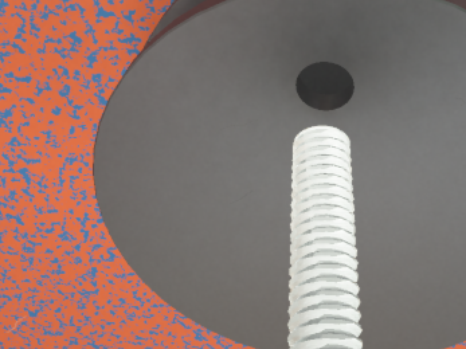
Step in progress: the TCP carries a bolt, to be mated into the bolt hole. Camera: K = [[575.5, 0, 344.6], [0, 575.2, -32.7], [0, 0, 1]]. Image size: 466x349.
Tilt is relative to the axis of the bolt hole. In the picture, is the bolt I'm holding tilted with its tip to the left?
Yes
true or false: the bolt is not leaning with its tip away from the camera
true
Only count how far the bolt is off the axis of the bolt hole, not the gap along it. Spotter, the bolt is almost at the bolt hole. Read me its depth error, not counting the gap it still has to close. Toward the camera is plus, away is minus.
-5.0 mm
